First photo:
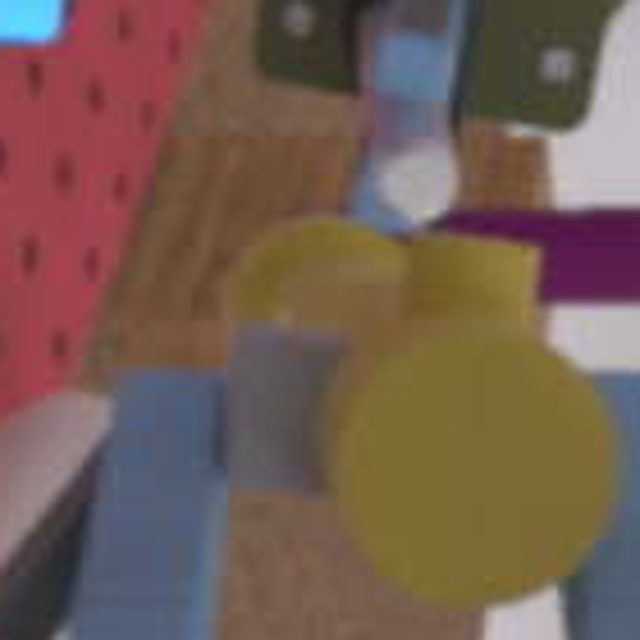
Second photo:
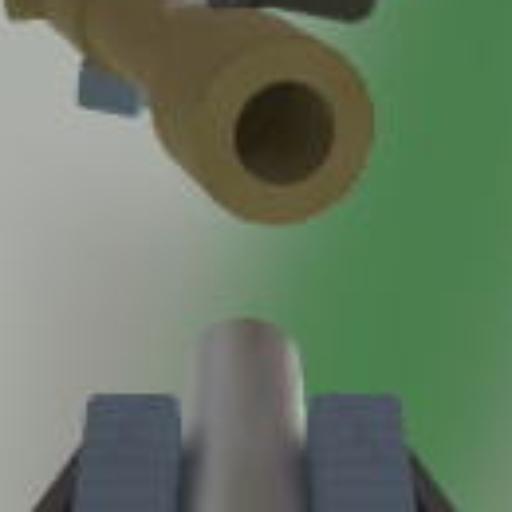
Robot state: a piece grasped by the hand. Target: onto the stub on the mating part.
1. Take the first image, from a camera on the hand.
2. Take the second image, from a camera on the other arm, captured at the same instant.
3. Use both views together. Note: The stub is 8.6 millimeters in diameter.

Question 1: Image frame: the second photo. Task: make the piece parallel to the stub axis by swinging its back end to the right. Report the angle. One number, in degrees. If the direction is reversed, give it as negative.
17
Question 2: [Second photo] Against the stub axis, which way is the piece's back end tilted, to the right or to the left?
left
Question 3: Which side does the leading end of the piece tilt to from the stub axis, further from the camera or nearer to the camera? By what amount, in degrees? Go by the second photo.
2 degrees nearer
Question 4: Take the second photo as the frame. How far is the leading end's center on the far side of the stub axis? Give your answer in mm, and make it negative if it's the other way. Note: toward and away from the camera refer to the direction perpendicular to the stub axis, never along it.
-9.5
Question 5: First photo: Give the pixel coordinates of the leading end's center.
(318, 308)
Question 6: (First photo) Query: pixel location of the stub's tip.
(416, 183)
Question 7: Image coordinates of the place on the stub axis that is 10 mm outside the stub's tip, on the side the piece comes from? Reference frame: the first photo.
(421, 216)
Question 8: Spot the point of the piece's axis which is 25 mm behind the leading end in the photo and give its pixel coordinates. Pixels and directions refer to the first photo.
(347, 337)
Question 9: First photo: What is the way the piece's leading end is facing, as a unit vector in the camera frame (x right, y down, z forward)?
[-0.11, -0.11, 0.99]
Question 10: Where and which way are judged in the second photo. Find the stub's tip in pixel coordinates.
(244, 365)
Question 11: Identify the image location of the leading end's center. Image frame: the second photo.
(284, 133)
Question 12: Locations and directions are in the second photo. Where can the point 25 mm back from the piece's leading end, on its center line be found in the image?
(207, 74)
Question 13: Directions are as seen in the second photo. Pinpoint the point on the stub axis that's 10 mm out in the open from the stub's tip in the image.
(244, 316)
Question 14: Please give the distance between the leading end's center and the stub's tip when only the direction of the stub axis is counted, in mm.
28.9
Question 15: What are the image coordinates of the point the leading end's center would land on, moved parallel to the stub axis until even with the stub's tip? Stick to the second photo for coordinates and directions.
(292, 245)
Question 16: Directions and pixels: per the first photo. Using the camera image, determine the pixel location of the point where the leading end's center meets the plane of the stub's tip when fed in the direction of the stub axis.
(315, 203)
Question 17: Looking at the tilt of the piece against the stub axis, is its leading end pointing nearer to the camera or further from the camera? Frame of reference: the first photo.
further
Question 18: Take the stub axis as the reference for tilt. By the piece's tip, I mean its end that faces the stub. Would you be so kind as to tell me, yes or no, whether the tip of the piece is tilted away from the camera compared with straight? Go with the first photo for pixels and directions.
Yes
